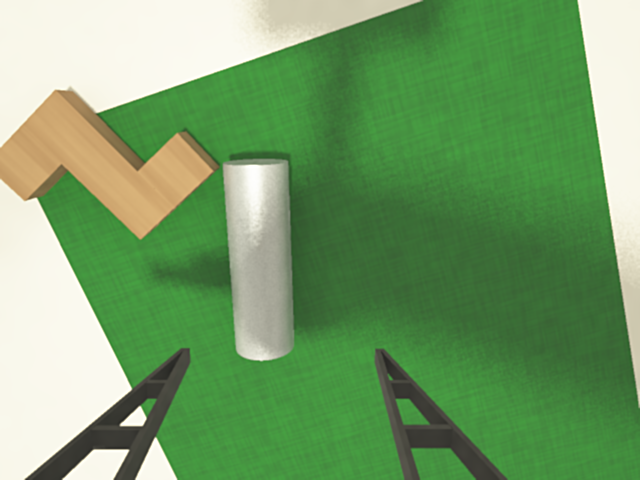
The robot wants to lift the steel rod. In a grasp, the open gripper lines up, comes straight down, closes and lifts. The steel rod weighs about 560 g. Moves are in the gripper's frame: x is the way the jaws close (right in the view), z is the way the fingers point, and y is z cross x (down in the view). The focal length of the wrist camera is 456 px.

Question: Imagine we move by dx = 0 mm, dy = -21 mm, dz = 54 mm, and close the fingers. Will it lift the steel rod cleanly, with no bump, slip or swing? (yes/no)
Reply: yes
